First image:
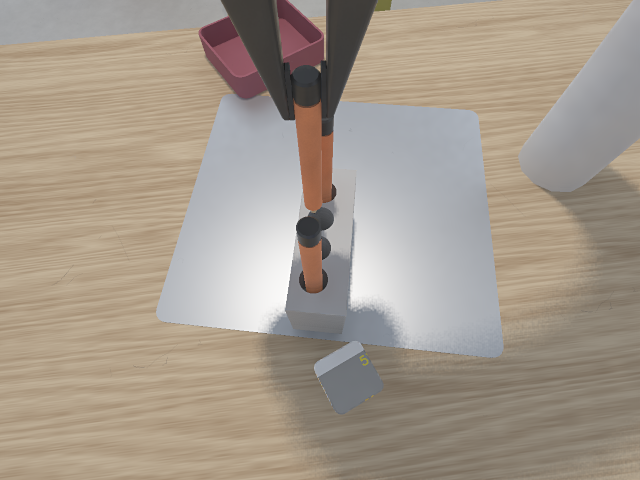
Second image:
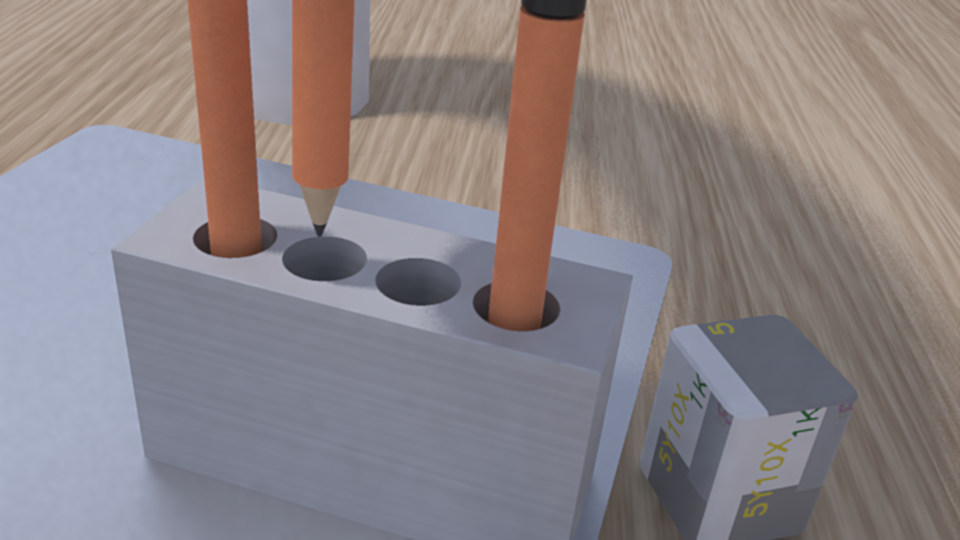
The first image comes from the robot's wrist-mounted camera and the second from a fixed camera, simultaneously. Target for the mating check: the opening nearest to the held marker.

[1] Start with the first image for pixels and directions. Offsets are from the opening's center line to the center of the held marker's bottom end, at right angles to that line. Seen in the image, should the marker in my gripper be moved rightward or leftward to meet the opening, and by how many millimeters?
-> Rightward, 4.6 mm

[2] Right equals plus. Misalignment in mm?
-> -4.6 mm
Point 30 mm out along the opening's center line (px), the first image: (320, 196)
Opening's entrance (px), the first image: (320, 218)
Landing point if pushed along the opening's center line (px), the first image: (314, 219)
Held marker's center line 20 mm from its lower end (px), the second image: (320, 154)

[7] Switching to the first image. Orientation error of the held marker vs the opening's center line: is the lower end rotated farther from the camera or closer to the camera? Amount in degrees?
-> 2° farther

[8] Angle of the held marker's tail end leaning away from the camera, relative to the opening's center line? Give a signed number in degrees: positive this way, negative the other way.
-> -2
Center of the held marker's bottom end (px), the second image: (319, 235)
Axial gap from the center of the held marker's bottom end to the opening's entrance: 8.9 mm
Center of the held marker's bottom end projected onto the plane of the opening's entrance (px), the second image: (320, 268)
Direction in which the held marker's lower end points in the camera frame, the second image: [-0.11, 0.83, 0.55]
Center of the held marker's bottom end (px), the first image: (313, 213)
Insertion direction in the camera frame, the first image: [0.01, 0.42, 0.91]
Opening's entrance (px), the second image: (324, 258)
